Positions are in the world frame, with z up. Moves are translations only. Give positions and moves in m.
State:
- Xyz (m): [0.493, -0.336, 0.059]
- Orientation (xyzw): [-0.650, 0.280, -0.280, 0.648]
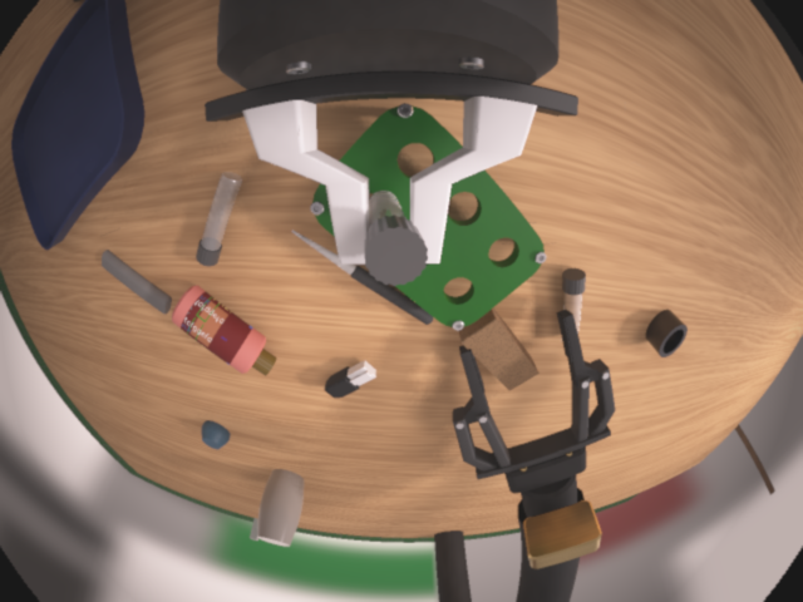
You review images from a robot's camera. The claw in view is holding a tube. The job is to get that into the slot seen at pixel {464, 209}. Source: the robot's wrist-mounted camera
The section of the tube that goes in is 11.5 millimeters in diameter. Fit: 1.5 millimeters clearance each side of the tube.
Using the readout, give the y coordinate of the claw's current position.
-0.336 m
